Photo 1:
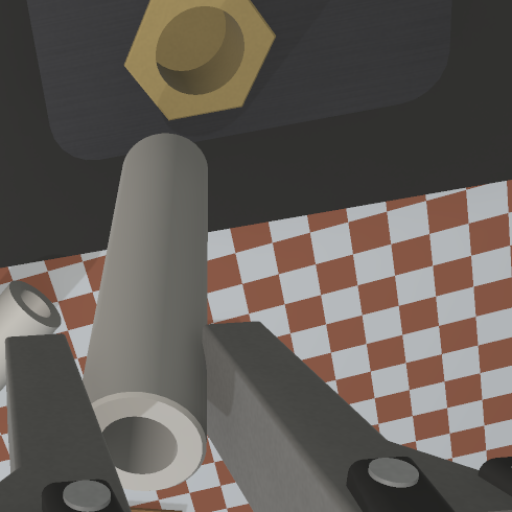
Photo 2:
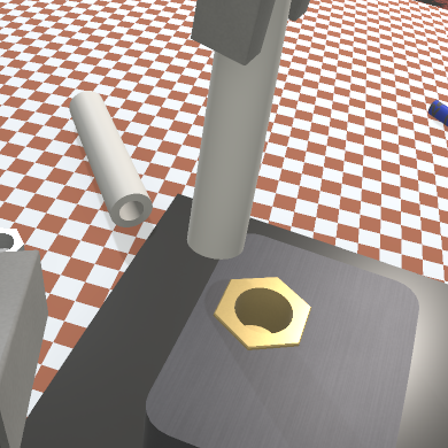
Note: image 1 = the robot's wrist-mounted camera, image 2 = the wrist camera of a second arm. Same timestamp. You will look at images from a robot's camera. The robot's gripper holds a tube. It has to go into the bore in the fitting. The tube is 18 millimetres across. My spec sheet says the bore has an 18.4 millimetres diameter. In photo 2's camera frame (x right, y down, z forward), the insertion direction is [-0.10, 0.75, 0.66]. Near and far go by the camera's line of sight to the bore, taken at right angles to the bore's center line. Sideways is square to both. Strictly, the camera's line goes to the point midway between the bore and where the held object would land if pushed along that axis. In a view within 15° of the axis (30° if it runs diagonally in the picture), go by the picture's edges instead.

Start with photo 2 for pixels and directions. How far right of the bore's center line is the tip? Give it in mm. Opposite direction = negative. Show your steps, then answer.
Tip at (215, 242), bore at (264, 310)
Gap along the axis ≈ 9.6 mm
Pushed straight in, it lands at (211, 264)
Its miss has a component of 61.5 px left
Scale that way ≈ 3.17 px/mm
Offset = 61.5 / 3.17 = 19.4 mm
Final answer: -19.4
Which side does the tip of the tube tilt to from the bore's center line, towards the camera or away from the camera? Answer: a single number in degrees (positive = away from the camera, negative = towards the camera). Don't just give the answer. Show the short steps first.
If it were straight, the tube would be seen about 47° from end-on
It's seen about 58° from end-on
Its back end leans 58 - 47 = 11° away from the camera, so its tip points towards the camera
Final answer: -11
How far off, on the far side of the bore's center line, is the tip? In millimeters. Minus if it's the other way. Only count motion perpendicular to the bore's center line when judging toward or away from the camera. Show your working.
Photo 2: tip at (215, 242), bore at (264, 310)
Photo 1: tip at (164, 172), bore at (199, 51)
Let g be the gap along the axis, d the offset away from photo 2's camera, and s the offset to the right in photo 2
s ≈ -19.4 mm
In photo 2 it looks 15.9 mm out along the axis: 0.66 g + 0.75 d + 0.06 s = 15.9
In photo 1 it looks -19.7 mm across the axis (right is positive): -0.95 d + 0.32 s = -19.7
Solving: g = 9.7 mm, d = 14.2 mm
Final answer: 14.2
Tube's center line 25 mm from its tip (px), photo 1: (159, 230)
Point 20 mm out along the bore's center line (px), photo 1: (218, 78)
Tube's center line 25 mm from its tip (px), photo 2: (227, 171)
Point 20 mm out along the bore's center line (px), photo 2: (277, 264)
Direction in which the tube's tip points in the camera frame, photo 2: [-0.12, 0.85, 0.50]
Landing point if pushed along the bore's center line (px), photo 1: (158, 156)
